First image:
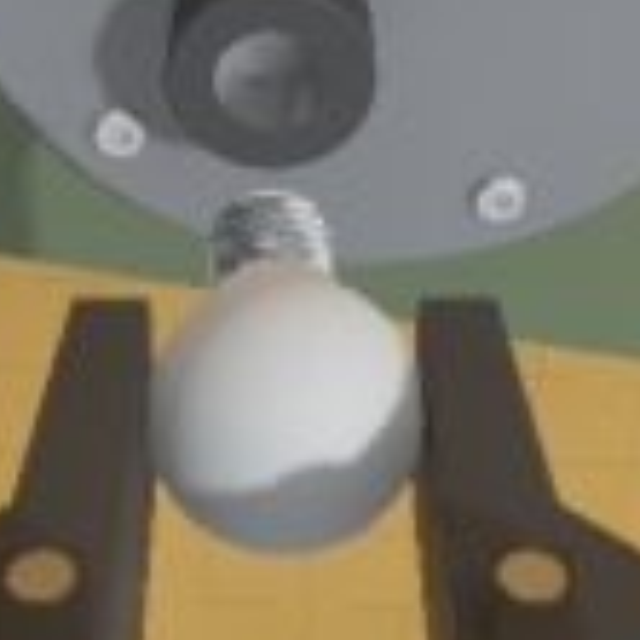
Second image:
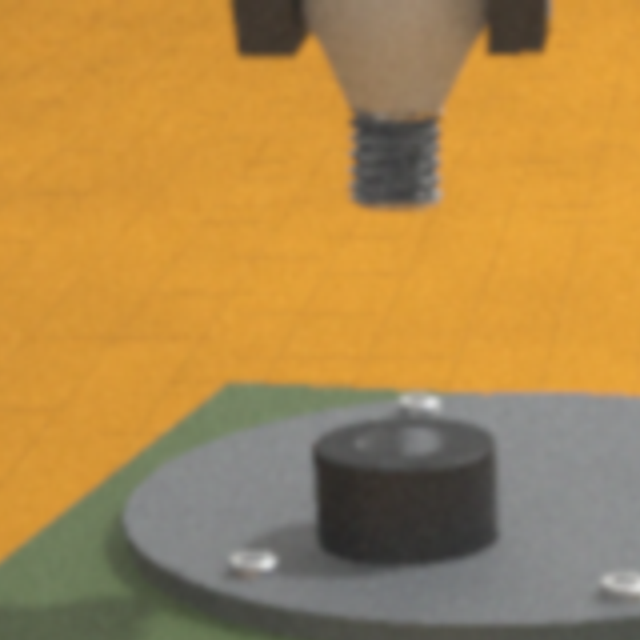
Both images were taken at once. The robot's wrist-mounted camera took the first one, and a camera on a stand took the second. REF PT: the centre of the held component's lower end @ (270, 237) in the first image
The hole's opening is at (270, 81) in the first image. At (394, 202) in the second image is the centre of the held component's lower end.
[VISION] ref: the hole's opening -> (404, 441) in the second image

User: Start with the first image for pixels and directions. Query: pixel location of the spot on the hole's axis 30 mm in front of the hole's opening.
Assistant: (269, 232)

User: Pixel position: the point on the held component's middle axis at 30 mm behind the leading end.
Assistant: (286, 442)

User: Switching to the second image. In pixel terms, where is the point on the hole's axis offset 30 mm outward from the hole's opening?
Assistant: (394, 209)

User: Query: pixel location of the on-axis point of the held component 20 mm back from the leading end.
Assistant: (396, 37)

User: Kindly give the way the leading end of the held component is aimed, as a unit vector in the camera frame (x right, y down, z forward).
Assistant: [-0.03, 0.90, 0.44]

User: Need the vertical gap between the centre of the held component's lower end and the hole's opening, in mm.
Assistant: 31 mm

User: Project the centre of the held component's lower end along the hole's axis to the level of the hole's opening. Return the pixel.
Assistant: (404, 441)

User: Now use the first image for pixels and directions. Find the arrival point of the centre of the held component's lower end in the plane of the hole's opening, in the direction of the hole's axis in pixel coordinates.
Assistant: (270, 81)

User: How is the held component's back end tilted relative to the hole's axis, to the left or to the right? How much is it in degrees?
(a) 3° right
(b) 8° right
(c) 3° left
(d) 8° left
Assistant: a

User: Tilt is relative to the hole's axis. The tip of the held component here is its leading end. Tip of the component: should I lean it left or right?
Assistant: Right.

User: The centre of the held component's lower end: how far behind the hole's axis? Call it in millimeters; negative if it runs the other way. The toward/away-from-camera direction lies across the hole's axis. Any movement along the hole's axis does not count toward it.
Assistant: 0

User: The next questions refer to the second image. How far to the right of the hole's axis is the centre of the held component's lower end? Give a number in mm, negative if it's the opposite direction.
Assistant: 0
